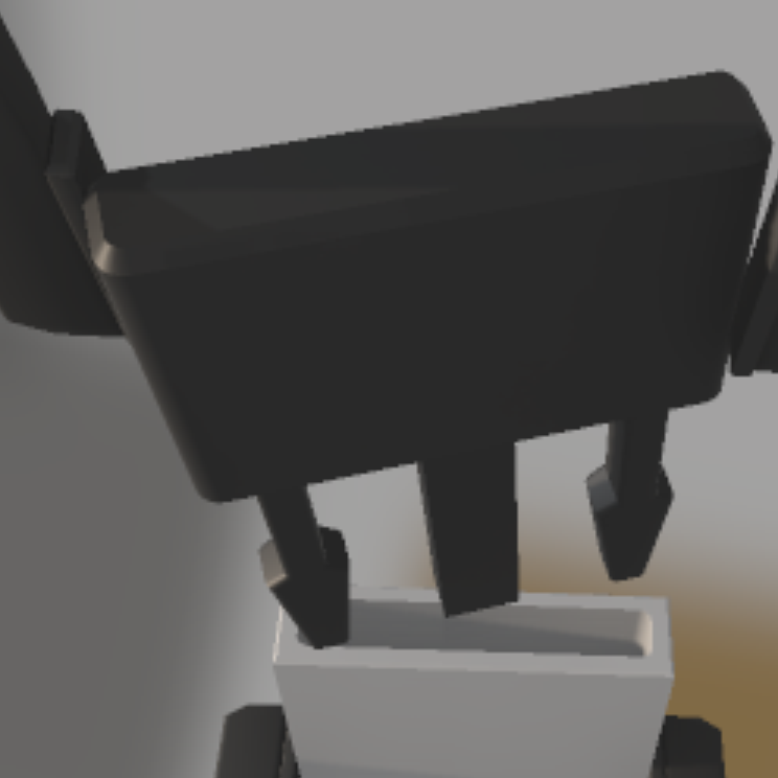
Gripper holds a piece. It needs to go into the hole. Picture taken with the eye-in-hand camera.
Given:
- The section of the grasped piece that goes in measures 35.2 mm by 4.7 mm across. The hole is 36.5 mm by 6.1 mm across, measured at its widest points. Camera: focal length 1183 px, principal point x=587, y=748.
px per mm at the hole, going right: 9.7
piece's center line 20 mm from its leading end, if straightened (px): x=477, y=432
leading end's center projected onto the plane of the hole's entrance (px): x=476, y=664
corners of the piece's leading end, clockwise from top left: x=302, y=607, x=631, y=534, x=646, y=575, x=312, y=651
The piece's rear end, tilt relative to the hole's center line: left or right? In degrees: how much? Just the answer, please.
3 degrees left
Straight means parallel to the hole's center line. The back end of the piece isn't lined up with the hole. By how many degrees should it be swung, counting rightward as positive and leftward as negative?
+3°
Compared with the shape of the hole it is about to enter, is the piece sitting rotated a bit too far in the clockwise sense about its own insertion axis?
No
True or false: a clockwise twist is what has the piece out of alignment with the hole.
False
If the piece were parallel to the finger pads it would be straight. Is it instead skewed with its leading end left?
no
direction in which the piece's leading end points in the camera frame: [-0.04, 0.40, 0.92]
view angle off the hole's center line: 36 degrees
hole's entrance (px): x=477, y=627
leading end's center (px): x=476, y=590
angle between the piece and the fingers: 9 degrees
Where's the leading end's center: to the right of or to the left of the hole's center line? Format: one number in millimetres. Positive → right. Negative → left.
-0.1
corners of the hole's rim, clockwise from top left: x=301, y=597, x=651, y=610, x=653, y=657, x=295, y=645
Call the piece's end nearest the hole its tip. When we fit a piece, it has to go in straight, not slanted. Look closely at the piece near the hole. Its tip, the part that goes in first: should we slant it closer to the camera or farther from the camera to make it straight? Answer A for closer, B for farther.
A
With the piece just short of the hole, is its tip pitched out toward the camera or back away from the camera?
Back away from the camera
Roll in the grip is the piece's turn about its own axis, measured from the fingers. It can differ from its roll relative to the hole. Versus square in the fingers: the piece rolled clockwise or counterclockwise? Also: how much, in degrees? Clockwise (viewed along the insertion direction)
15 degrees counterclockwise
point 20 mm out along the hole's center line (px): x=478, y=493
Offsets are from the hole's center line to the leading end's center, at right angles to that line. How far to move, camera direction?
4.6 mm away from the camera.
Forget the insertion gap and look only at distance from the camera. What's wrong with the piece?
Too close to the camera.
